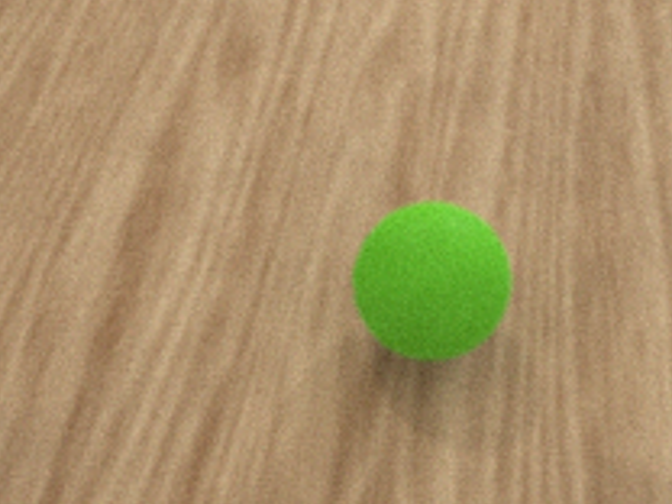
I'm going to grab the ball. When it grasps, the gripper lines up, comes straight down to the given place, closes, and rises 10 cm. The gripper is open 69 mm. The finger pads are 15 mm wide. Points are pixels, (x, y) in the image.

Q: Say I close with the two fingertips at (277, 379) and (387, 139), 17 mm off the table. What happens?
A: A finger catches its edge, and pushes it aside.
